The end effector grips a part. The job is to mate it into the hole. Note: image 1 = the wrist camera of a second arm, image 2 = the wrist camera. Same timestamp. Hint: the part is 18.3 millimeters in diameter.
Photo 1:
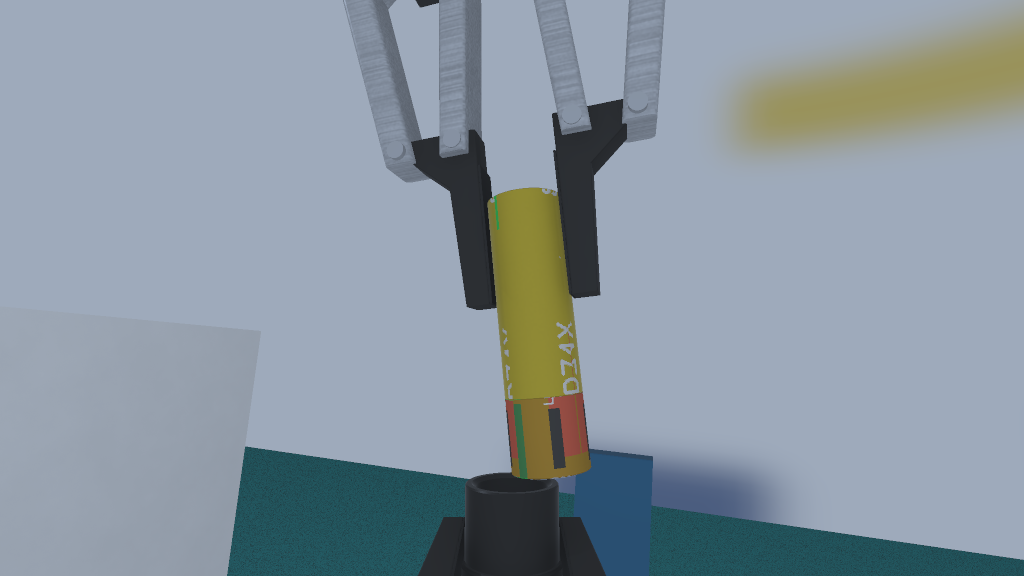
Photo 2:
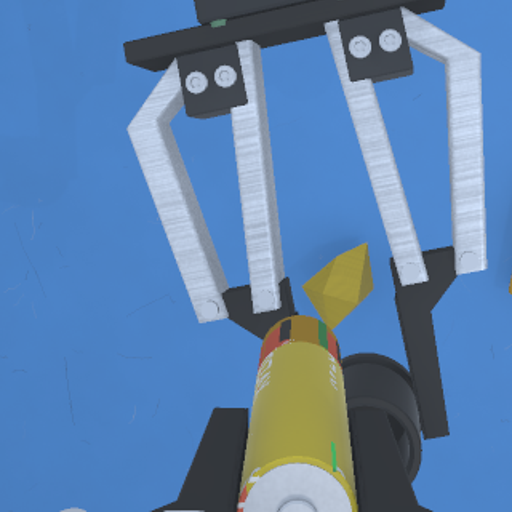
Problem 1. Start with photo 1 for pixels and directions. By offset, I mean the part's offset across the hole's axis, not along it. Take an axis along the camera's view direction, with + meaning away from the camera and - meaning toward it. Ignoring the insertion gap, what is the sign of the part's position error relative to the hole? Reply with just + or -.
-
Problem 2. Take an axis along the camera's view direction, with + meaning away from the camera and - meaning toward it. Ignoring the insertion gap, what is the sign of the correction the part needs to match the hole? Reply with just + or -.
+
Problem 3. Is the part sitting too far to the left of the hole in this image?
No
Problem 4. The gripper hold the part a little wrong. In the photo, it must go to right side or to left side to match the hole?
Left side
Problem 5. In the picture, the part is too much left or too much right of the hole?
Too much right
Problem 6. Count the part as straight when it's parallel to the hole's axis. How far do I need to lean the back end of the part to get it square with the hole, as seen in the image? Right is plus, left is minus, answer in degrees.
5°
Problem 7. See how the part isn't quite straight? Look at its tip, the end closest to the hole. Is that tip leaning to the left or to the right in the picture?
Right
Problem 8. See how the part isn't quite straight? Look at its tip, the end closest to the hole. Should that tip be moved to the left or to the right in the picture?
Left
